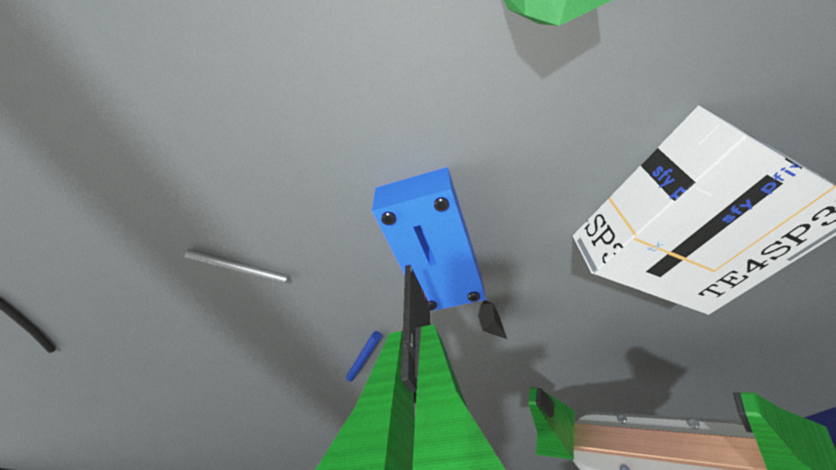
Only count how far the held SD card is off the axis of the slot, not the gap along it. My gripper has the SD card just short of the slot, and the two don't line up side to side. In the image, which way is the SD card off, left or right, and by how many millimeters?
Left, 3.5 mm
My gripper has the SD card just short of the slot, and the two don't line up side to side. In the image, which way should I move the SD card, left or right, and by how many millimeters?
Right, 3.5 mm
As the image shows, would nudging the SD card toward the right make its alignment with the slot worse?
No
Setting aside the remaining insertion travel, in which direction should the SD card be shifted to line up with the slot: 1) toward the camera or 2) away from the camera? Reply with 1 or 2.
2
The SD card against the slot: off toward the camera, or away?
toward the camera
